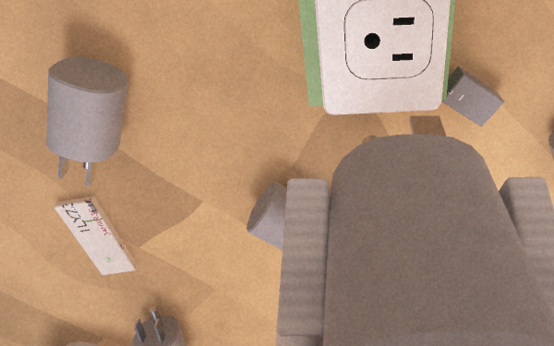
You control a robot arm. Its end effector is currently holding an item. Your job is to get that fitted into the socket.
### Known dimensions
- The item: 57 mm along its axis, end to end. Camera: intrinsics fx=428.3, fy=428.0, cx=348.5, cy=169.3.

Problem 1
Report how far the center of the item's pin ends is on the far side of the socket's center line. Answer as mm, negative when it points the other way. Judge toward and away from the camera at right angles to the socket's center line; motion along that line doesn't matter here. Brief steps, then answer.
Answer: Tip at (398, 142), socket at (388, 40)
Gap along the axis ≈ 68.3 mm
Pushed straight in, it lands at (376, 47)
Its miss has a component of 3.4 px further from the camera
Scale that way ≈ 2.76 px/mm
Offset = 3.4 / 2.76 = 1.2 mm
So: +1.2

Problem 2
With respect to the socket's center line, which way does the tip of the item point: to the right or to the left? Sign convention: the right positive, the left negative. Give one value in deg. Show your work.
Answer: Tip at (398, 142)
30 mm back along its center line: (415, 239)
If it were straight, that would be at (419, 232)
The difference has a component of 5.3 px to the left
At about 6.0 px/mm, that's 5.3 / 6.0 = 0.9 mm
Its back end leans asin(0.9 / 30) = 2° that way, so its tip points to the right
So: +2

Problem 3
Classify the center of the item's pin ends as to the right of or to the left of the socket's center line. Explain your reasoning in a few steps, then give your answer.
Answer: Tip at (398, 142), socket at (388, 40)
Gap along the axis ≈ 68.3 mm
Pushed straight in, it lands at (376, 47)
Its miss has a component of 14.0 px to the left
Scale that way ≈ 2.84 px/mm
Offset = 14.0 / 2.84 = 4.9 mm
So: Left

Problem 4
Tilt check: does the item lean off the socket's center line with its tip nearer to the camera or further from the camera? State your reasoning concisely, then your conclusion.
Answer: If it were straight, the item would be seen about 31° from end-on
It's seen about 34° from end-on
Its back end leans 34 - 31 = 3° further from the camera, so its tip points nearer to the camera
So: Nearer

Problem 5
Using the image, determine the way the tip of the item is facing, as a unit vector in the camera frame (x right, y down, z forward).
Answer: [-0.01, -0.60, 0.80]
